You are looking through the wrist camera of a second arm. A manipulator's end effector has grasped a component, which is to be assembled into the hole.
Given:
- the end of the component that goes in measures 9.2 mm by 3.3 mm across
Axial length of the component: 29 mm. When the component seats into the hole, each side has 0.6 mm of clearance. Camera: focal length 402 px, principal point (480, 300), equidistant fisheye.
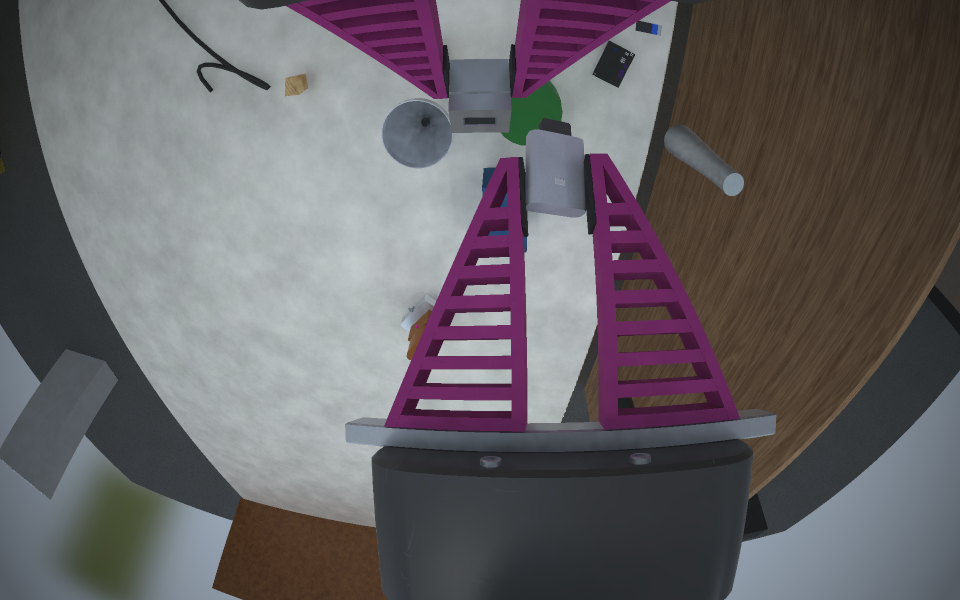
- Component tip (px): (554, 122)
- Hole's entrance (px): (480, 121)
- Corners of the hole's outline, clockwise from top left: (464, 118), (495, 118), (495, 125), (465, 125)
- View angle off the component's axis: 57.4 degrees
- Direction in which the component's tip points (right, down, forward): [0.05, -0.99, 0.12]
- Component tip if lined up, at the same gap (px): (480, 147)
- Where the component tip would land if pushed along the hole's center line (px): (551, 95)

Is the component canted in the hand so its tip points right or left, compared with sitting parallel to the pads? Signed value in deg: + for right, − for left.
+3.7

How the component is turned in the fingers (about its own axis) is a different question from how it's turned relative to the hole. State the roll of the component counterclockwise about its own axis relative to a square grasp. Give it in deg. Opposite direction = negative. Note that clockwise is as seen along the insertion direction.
-20.7

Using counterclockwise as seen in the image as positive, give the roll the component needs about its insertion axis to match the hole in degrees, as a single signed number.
11.4

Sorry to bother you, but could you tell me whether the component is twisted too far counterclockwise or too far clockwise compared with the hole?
Clockwise

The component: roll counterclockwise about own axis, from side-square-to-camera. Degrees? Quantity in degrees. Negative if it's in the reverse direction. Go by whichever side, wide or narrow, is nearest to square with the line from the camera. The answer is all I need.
-21.2

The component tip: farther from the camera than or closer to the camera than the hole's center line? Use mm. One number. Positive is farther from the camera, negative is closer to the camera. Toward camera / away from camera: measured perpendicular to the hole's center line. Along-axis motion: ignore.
-13.7
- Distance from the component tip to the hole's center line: 27.4 mm
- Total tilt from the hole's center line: 3.7 degrees
